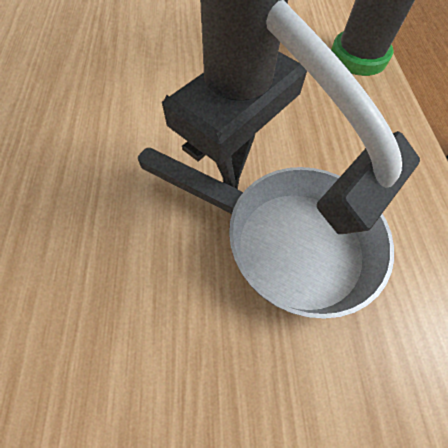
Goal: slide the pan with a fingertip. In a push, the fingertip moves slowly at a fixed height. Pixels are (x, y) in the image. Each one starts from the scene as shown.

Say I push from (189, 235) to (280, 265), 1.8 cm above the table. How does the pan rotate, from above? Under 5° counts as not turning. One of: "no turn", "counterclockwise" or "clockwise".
counterclockwise

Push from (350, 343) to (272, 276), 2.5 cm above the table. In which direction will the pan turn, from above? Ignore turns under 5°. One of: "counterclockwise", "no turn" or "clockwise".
clockwise

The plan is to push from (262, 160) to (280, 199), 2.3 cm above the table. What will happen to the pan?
It slides along with almost no turn.

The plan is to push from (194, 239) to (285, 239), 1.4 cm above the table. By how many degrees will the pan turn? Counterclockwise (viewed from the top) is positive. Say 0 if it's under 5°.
0

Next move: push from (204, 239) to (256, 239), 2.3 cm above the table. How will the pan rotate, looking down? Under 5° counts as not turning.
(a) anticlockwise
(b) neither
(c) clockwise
b

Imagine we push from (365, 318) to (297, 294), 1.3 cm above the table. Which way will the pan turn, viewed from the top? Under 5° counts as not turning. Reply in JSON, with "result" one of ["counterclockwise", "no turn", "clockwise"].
{"result": "clockwise"}
